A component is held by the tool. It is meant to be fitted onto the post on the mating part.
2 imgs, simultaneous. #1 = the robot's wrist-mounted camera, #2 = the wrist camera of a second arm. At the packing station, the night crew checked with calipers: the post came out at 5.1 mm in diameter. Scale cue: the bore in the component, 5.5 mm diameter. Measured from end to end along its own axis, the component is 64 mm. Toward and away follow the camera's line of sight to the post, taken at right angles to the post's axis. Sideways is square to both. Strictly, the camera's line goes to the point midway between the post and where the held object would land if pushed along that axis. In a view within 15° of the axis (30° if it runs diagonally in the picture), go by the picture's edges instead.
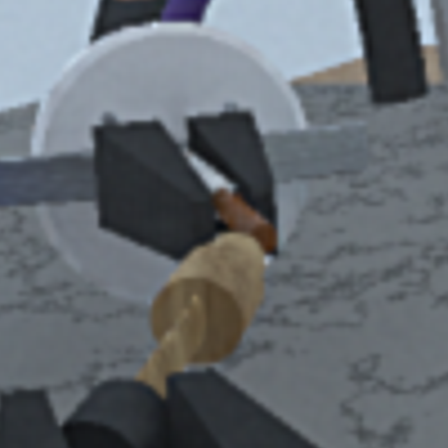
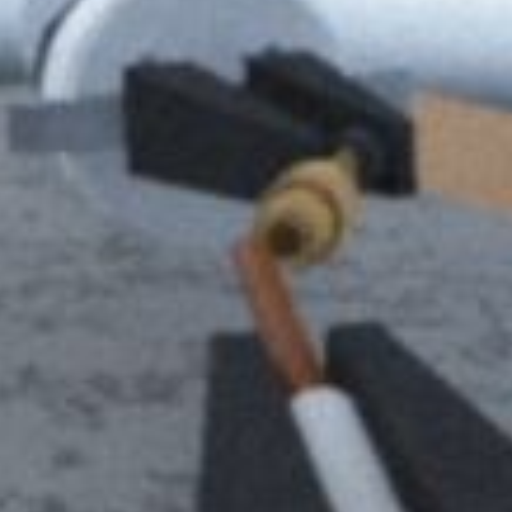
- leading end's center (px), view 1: [235, 261]
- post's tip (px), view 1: [263, 239]
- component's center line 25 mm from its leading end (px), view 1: [193, 325]
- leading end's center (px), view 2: [283, 240]
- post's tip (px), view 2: [249, 251]
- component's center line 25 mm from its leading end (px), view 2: [318, 201]
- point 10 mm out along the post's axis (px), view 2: [238, 224]
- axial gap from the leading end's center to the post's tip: 7.2 mm
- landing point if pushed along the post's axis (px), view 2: [293, 260]
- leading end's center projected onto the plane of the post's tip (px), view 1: [228, 253]

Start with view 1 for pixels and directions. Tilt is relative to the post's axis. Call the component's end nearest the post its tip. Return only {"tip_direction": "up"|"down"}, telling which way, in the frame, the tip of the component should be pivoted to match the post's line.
{"tip_direction": "down"}

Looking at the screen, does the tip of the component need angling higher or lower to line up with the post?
Lower

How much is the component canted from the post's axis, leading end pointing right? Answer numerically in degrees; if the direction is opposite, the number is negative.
22.2

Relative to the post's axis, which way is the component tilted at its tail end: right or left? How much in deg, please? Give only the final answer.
22.2 degrees left

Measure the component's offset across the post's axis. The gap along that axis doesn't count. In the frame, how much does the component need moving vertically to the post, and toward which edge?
2.1 mm, toward the top edge

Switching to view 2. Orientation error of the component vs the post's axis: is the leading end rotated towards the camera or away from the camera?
towards
